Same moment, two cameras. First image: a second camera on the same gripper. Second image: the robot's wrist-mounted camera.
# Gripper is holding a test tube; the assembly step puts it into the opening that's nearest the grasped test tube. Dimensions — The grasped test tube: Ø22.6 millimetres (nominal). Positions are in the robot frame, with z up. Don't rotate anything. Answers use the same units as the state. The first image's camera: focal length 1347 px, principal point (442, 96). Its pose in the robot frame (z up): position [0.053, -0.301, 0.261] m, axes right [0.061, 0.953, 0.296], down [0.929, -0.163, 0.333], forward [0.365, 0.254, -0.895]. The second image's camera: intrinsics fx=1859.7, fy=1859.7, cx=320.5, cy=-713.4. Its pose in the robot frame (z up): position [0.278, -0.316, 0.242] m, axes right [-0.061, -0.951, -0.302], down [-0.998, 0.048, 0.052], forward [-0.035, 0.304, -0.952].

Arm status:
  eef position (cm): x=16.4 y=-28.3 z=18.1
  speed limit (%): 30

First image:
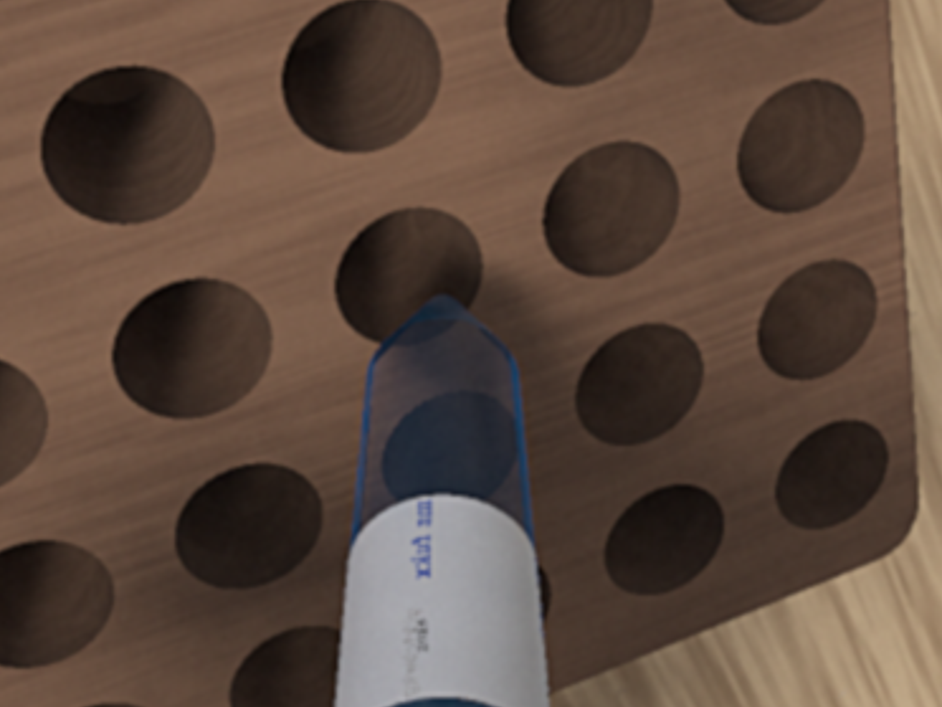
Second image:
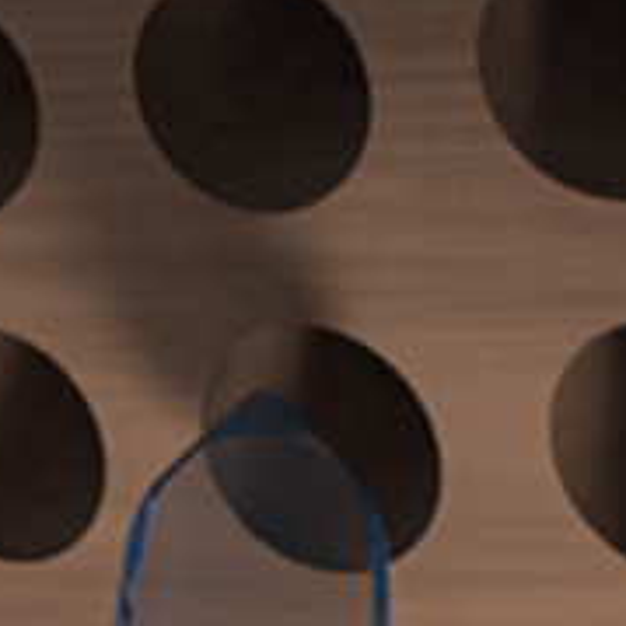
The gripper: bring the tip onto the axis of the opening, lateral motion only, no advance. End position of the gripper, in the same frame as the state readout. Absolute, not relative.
x=15.9 y=-28.7 z=18.1

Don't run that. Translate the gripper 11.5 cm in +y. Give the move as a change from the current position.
x=0.0 y=11.5 z=0.0
